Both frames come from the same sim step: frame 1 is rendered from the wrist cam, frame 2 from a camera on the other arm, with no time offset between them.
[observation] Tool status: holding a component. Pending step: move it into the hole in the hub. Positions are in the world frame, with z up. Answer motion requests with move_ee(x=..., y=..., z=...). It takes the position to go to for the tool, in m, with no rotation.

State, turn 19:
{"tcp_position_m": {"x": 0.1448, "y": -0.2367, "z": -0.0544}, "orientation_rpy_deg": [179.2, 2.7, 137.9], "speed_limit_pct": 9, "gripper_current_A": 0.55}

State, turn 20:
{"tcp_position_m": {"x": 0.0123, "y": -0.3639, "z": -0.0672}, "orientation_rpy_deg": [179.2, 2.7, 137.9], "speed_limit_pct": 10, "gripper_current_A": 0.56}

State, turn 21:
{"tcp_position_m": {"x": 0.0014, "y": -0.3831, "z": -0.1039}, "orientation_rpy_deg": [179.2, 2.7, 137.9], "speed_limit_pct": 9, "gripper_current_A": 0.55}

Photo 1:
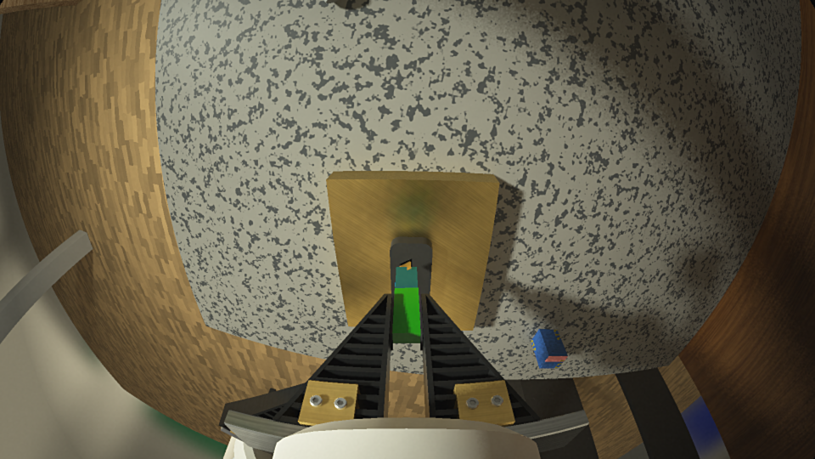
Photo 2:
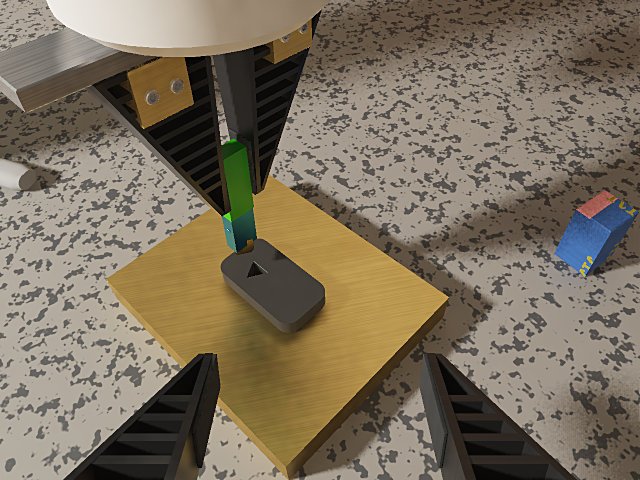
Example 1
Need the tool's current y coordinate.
-0.3831 m

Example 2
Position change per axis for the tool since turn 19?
{"x": -0.1434, "y": -0.1464, "z": -0.0495}

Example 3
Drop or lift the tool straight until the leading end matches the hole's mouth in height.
move_ee(x=0.0014, y=-0.3831, z=-0.1131)
